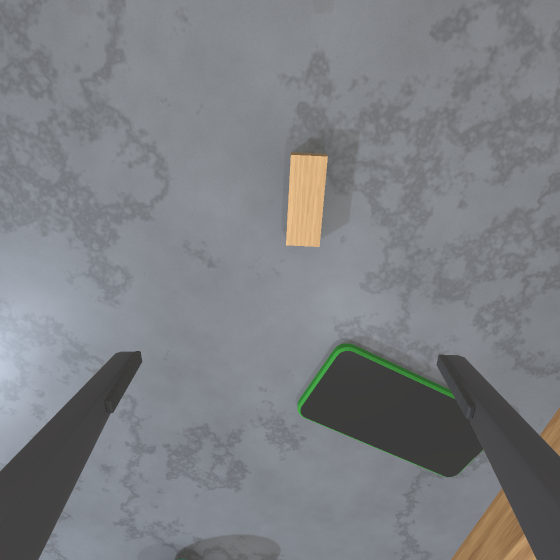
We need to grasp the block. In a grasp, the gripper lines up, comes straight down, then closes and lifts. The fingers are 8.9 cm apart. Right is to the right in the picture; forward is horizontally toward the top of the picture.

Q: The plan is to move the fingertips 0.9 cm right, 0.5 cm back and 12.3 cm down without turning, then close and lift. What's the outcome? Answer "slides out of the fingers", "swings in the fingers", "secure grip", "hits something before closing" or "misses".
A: misses
